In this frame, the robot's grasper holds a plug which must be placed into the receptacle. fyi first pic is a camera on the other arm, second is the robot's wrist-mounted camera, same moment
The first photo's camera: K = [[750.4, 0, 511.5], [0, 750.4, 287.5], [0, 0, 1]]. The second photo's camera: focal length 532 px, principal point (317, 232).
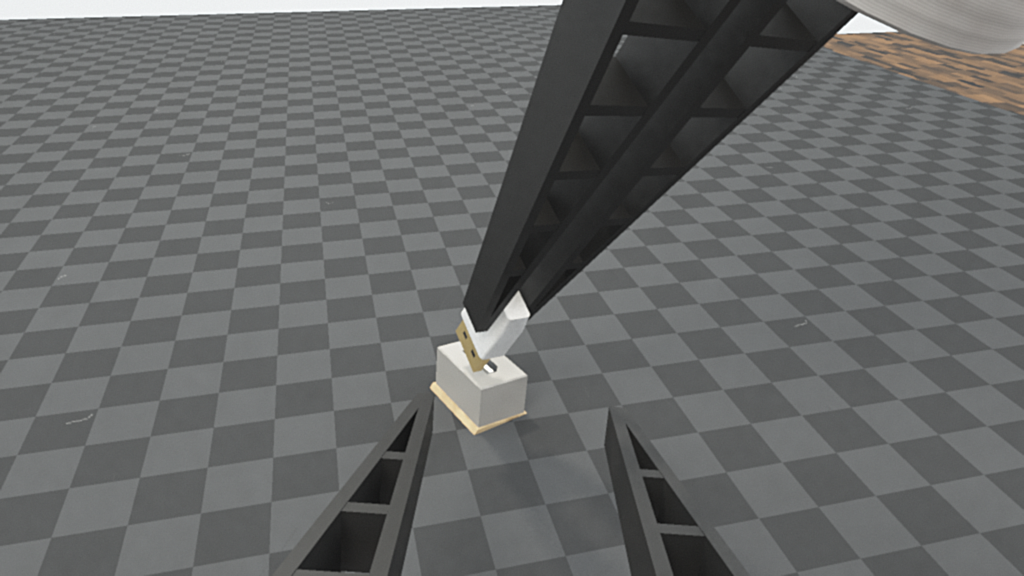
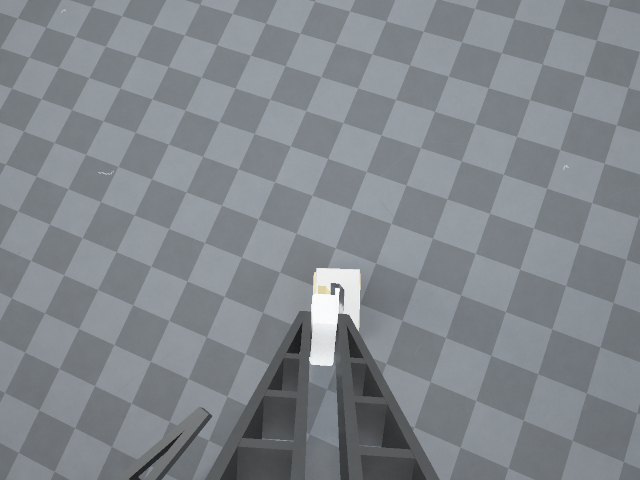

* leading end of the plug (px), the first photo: (470, 350)
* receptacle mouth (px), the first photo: (481, 360)
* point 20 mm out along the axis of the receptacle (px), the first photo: (486, 300)
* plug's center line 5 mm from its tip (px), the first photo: (476, 341)
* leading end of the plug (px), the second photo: (322, 304)
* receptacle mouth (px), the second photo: (336, 303)
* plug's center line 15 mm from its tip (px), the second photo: (323, 323)
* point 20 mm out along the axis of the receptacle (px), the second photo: (336, 296)
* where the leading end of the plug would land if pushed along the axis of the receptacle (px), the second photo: (323, 305)
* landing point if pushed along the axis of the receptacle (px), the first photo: (469, 365)
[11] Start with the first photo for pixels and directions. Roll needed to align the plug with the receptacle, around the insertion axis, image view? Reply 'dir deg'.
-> ccw 2
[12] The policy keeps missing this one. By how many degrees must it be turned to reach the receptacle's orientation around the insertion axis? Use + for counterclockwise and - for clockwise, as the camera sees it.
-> 2°
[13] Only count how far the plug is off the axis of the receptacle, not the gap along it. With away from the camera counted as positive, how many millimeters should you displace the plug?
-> 4 mm
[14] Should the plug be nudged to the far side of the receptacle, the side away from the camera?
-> Yes
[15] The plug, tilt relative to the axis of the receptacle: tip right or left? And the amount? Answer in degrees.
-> 19 deg left
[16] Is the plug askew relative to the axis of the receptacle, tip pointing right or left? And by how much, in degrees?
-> 19 deg left
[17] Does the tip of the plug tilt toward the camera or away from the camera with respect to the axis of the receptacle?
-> away
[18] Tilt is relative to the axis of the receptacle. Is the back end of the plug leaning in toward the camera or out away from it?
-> toward
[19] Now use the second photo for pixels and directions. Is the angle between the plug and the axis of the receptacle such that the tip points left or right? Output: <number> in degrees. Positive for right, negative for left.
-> -2
